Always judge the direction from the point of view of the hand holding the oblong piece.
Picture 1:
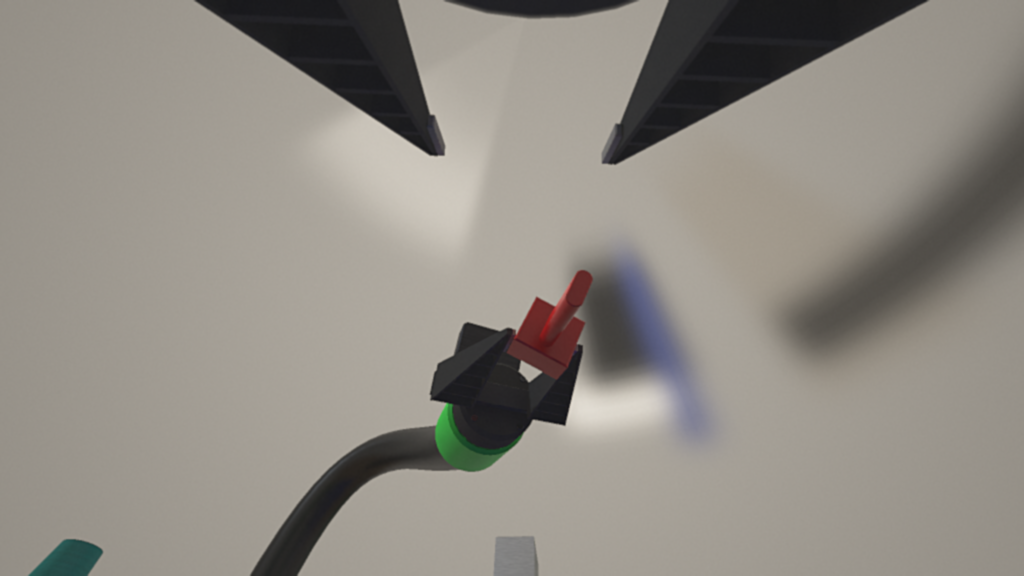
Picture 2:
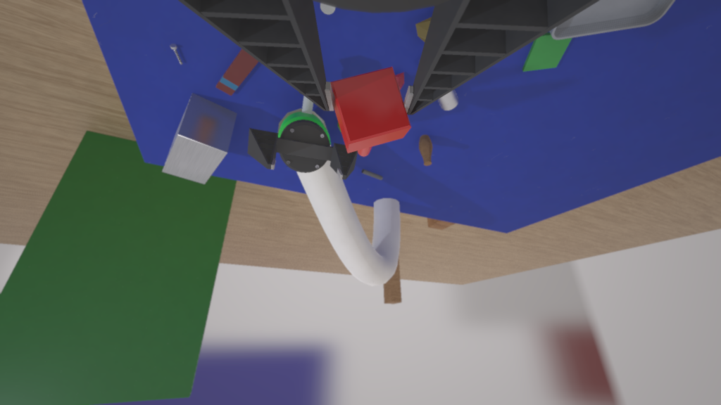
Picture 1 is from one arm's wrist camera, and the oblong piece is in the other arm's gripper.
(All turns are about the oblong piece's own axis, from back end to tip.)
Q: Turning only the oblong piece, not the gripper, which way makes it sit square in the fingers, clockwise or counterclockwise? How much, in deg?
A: clockwise, 20 degrees
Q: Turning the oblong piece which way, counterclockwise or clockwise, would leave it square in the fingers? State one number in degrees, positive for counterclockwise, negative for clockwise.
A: -20
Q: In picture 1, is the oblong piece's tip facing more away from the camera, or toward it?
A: toward
